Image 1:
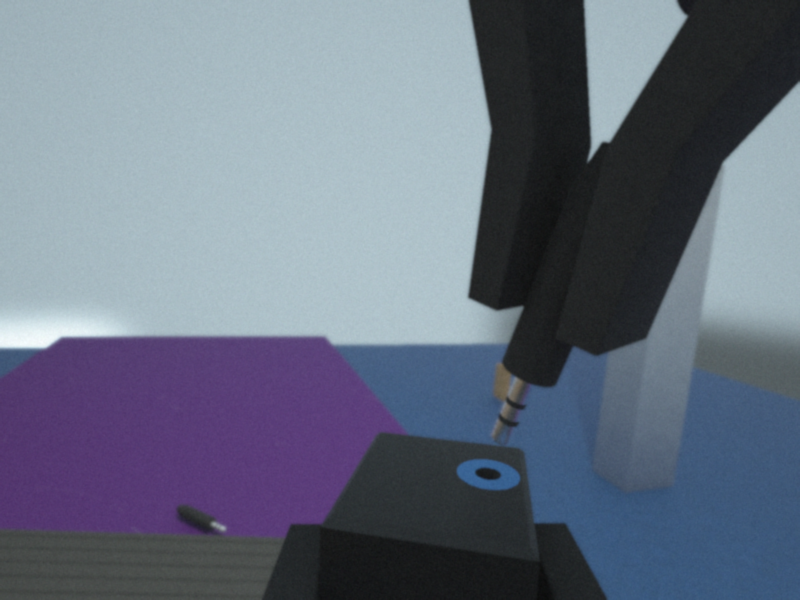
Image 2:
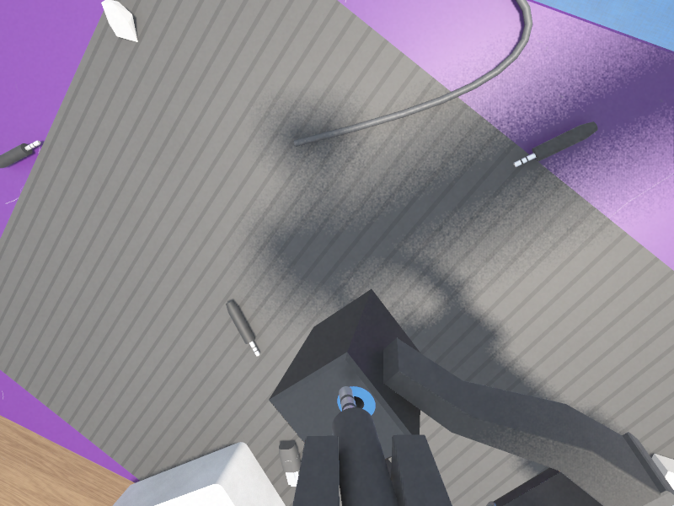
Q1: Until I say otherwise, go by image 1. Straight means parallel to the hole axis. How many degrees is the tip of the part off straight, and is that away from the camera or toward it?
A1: 9°, away from the camera
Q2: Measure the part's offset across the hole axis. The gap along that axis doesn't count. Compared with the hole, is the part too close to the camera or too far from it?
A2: Too far
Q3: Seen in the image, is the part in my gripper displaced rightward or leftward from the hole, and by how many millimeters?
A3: Rightward, 1.6 mm
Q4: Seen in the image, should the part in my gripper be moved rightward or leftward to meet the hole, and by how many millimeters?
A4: Leftward, 1.6 mm
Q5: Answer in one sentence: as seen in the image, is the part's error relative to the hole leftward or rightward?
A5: Its error is rightward.
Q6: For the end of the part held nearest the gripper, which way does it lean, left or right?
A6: right
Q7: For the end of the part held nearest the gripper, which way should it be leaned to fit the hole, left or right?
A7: left
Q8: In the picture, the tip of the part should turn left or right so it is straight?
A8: right
